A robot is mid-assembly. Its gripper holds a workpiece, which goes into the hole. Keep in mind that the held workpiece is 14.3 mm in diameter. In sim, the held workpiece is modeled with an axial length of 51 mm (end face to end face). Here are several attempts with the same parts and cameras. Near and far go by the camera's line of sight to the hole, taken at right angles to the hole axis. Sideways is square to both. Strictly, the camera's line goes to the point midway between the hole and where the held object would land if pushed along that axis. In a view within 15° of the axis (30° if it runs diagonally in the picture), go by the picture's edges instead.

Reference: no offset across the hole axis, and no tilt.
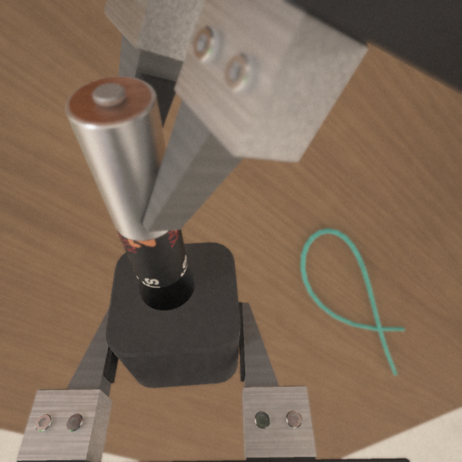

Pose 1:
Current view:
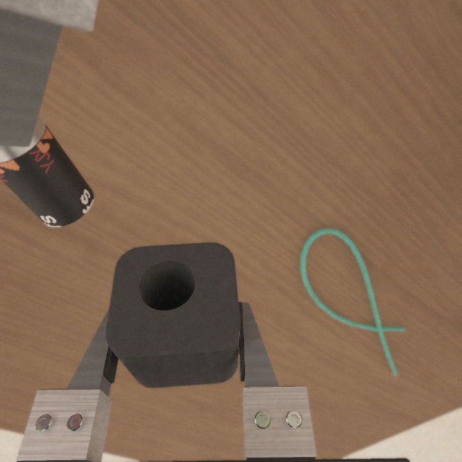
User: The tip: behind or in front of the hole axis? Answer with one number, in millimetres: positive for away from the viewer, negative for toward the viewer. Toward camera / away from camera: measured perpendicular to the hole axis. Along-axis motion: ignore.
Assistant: 18.6
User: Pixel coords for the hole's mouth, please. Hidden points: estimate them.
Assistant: (167, 284)
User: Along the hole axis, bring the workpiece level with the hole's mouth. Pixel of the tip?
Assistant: (98, 259)

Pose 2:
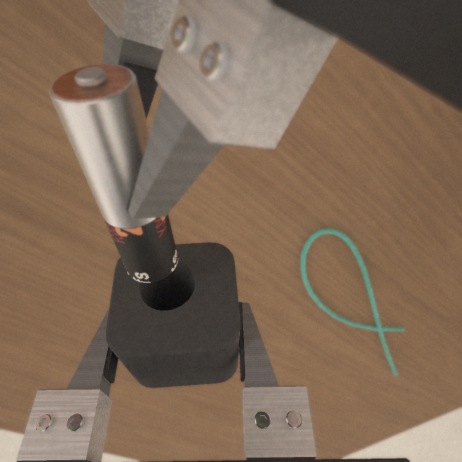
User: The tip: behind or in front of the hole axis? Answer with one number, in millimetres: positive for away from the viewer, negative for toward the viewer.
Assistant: 1.7
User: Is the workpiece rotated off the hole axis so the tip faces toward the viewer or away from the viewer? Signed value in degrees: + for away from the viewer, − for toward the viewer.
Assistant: -5
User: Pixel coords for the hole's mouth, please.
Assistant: (167, 284)
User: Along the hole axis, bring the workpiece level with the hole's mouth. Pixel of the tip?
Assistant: (159, 282)

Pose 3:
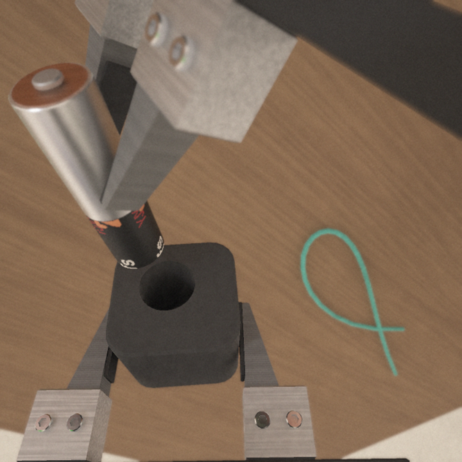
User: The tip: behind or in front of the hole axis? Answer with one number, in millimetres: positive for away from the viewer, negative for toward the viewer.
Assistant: 8.0
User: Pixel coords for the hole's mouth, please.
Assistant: (167, 284)
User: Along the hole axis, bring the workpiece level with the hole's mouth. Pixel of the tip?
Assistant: (147, 267)

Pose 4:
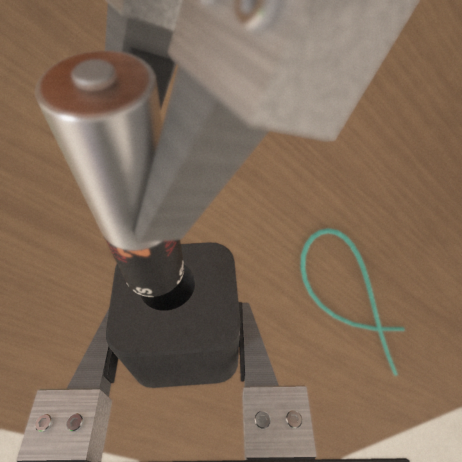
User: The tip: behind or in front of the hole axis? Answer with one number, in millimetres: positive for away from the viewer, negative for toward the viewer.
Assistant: -6.4
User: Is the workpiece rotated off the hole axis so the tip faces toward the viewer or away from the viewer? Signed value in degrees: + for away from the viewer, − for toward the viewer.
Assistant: 4
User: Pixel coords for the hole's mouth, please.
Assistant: (167, 284)
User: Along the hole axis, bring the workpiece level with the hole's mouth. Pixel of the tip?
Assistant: (166, 305)

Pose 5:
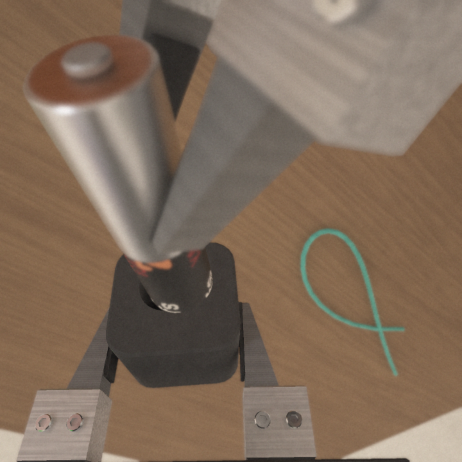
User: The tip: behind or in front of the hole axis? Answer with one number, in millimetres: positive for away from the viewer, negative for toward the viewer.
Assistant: -14.4
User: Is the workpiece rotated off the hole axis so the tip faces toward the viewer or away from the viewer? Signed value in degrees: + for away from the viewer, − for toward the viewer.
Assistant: 1
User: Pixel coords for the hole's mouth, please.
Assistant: (167, 284)
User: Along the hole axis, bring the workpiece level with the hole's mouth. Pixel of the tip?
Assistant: (190, 324)
